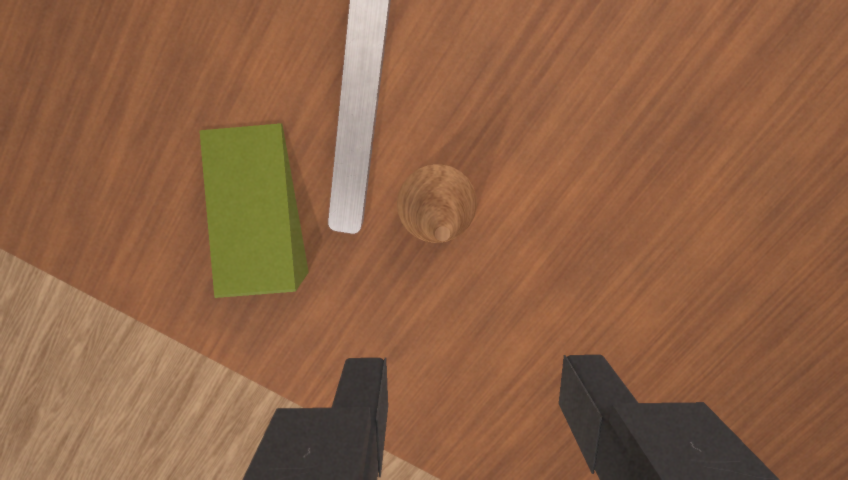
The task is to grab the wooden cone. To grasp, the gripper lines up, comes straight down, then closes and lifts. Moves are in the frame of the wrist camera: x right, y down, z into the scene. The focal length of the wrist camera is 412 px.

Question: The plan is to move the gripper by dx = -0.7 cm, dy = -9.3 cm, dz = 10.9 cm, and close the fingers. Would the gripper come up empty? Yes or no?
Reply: Yes

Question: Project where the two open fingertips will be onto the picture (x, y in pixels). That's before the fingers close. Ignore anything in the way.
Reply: [391, 156] and [486, 155]

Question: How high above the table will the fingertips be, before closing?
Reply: 6.0 cm

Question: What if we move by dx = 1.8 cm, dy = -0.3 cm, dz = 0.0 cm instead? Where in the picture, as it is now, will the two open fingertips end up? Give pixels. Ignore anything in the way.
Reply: [445, 372] and [619, 370]

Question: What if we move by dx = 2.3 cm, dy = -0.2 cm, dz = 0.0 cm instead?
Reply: [461, 376] and [634, 373]

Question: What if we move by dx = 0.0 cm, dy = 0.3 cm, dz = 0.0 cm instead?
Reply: [387, 392] and [560, 390]

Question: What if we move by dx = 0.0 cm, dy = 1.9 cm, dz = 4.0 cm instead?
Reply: [395, 393] and [528, 392]
